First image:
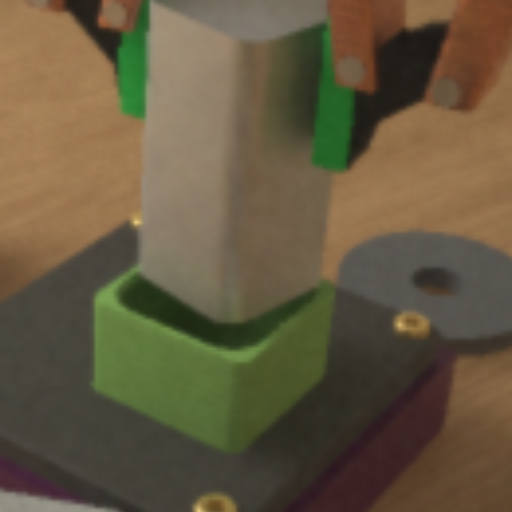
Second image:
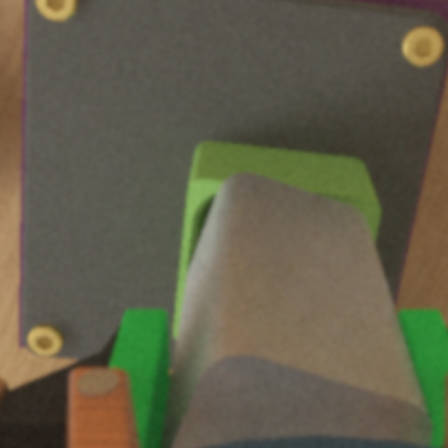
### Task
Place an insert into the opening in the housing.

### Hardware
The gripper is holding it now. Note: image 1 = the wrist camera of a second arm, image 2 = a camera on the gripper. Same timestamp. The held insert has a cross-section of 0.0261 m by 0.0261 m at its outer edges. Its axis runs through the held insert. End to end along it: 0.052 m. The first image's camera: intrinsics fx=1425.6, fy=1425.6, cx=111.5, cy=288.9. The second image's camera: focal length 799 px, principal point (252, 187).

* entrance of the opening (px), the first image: (216, 291)
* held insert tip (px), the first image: (229, 273)
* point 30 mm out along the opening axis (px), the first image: (227, 142)
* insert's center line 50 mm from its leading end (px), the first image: (250, 13)
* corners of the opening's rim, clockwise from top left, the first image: (107, 297), (196, 235), (323, 285), (239, 354)
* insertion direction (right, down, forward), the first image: [-0.02, 0.84, 0.54]
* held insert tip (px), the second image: (275, 256)
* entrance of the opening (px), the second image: (273, 274)
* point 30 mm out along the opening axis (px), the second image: (278, 377)
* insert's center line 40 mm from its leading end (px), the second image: (284, 404)
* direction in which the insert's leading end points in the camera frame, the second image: [0.00, -0.38, 0.93]
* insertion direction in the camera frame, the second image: [0.00, -0.38, 0.93]
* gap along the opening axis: 1.6 mm
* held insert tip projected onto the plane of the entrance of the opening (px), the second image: (275, 251)
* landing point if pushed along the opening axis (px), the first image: (228, 280)
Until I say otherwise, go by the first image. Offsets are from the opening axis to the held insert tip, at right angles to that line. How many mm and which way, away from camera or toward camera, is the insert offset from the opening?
3.9 mm away from the camera.
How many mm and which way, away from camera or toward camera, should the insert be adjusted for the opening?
3.9 mm toward the camera.
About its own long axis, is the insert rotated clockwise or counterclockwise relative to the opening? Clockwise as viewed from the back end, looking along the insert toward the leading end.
clockwise
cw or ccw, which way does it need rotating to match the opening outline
ccw
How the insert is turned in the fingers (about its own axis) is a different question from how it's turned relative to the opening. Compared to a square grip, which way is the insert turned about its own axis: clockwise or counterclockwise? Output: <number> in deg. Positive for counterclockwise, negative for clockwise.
-20
